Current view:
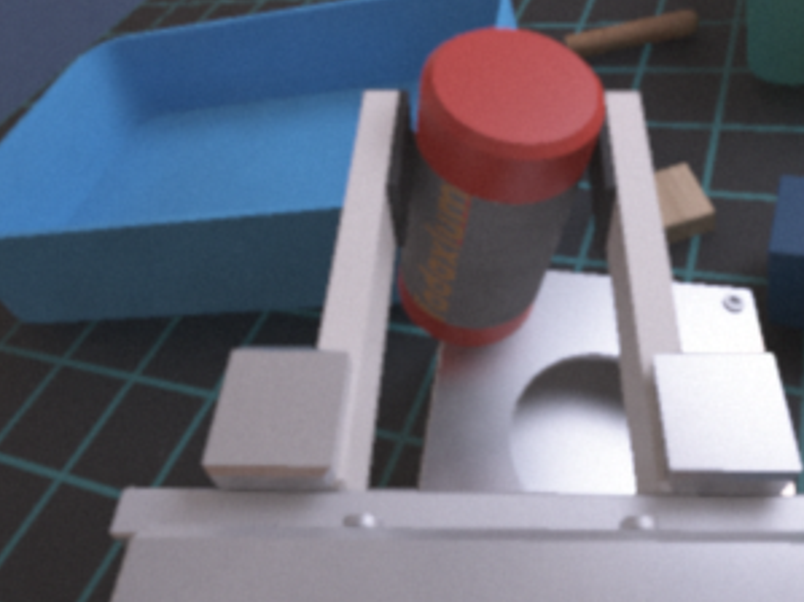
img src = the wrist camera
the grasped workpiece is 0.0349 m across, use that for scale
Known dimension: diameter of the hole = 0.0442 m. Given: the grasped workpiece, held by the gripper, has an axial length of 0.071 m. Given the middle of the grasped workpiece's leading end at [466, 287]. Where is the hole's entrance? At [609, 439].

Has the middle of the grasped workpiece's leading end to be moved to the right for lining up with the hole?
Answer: yes
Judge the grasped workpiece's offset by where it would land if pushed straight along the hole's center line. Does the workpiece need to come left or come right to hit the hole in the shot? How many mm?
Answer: Right, 38.9 mm
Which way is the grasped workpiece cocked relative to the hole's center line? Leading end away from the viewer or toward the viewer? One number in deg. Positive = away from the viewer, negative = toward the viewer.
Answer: 5
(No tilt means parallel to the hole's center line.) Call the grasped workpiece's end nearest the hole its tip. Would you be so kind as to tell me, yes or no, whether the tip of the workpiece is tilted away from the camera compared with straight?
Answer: Yes
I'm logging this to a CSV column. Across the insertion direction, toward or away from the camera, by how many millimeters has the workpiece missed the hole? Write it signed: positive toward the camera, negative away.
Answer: -31.6
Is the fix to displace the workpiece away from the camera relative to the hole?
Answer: No
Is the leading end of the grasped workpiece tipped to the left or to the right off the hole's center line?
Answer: left
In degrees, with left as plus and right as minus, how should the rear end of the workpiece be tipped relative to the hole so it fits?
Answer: +6°
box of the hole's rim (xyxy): [509, 352, 710, 545]
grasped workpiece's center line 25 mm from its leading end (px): [480, 229]
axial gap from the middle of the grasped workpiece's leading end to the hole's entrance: 2.2 mm
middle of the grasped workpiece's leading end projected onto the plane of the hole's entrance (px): [466, 293]
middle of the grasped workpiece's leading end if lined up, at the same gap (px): [611, 434]
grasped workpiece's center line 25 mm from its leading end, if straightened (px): [470, 220]
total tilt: 8 deg
